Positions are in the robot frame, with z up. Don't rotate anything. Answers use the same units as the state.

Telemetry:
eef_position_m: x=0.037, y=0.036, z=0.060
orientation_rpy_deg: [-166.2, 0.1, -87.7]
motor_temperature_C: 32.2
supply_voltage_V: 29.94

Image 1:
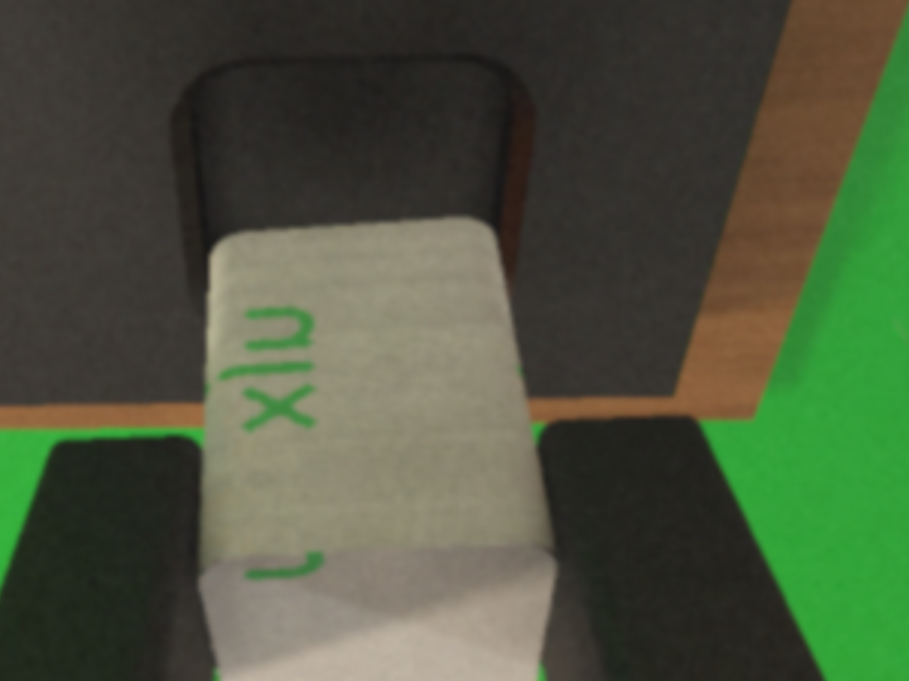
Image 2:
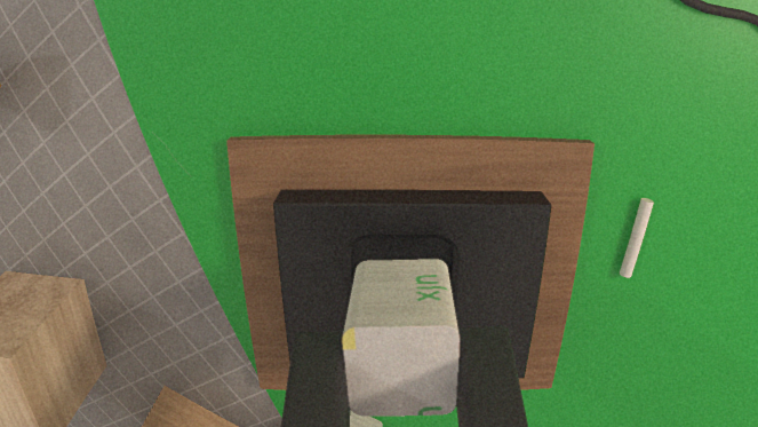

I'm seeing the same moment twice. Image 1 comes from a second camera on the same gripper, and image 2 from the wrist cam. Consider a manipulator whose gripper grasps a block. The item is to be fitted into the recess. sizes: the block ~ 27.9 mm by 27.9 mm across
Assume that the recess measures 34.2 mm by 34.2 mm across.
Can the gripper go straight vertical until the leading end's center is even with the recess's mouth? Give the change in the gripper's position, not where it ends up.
x=0.000, y=0.000, z=-0.015
